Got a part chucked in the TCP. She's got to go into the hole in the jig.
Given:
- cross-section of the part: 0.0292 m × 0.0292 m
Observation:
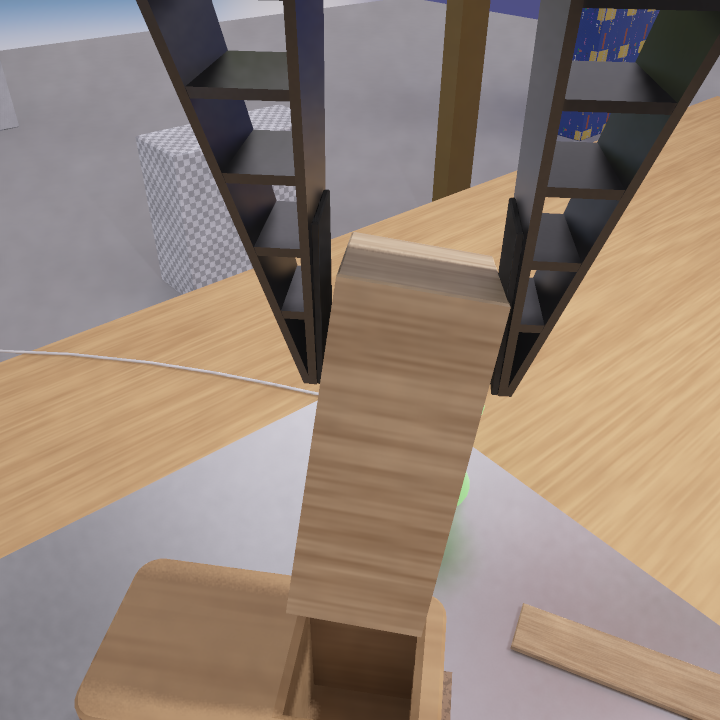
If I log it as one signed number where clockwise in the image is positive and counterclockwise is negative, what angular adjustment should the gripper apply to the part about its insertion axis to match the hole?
3°

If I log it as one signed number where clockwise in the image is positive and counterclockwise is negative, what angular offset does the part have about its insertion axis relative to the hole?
-3°

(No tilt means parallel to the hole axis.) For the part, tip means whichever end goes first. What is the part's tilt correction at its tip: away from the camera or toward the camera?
The tip needs 11° away from the camera.

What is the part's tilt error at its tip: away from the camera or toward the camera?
The tip is off by 11° toward the camera.

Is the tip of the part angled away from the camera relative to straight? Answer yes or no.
no

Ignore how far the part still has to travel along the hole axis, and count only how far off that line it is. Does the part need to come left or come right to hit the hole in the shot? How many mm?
Left, 0.8 mm

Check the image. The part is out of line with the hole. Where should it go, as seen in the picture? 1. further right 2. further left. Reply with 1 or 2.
2

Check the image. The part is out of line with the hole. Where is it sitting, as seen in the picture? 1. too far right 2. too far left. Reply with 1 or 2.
1

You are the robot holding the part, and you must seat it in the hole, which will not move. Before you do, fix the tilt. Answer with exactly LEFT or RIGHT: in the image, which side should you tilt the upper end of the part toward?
LEFT

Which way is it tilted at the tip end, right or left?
left

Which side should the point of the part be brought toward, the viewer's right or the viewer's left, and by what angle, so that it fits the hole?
The viewer's right, 8°

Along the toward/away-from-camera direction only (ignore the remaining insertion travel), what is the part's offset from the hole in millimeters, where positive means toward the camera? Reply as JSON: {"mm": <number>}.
{"mm": -4.3}
